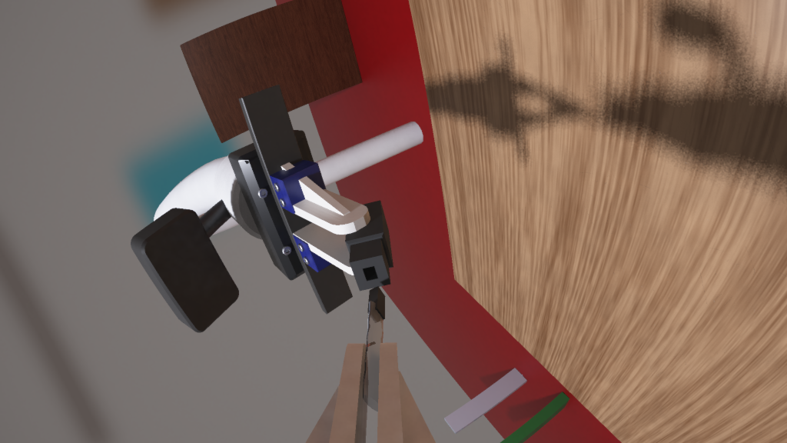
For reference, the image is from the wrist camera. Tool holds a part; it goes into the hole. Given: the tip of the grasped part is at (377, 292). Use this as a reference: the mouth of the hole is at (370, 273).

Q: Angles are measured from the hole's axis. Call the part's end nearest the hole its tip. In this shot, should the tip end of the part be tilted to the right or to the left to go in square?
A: It should be tilted to the left.
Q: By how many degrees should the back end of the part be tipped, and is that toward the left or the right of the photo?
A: 3°, toward the right.
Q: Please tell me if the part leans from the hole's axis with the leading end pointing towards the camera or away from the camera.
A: away
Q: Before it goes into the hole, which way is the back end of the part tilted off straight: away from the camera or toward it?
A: The back end is tilted 7° toward the camera.
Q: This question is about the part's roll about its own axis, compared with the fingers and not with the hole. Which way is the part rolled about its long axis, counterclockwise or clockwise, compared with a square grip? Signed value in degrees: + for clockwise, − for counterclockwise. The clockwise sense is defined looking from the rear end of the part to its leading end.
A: -27
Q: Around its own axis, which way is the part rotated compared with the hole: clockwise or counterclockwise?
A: counterclockwise
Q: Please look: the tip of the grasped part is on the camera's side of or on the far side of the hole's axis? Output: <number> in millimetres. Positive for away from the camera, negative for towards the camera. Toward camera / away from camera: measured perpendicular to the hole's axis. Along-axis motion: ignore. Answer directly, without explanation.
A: 5.3
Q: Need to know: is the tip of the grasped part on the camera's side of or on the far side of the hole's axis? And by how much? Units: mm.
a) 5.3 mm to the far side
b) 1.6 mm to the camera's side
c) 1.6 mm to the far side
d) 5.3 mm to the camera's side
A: a
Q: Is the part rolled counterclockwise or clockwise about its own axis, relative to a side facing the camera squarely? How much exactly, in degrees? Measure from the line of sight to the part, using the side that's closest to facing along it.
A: 33° counterclockwise
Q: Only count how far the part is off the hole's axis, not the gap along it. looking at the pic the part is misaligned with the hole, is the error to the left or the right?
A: to the right
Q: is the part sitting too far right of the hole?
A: yes
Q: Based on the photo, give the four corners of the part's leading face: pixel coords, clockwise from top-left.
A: (369, 289), (378, 285), (385, 295), (376, 299)
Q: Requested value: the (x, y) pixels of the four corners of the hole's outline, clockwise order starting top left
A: (362, 268), (374, 266), (377, 278), (366, 280)
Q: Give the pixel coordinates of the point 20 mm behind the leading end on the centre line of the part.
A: (375, 330)
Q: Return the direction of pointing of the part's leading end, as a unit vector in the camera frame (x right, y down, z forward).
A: [-0.02, -0.35, 0.94]
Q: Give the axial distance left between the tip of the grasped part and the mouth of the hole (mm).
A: 3.7
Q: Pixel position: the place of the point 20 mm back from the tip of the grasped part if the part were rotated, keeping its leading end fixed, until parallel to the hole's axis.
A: (380, 336)
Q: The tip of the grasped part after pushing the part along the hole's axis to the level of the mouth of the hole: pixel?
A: (377, 286)
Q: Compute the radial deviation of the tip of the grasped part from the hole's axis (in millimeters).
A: 5.6
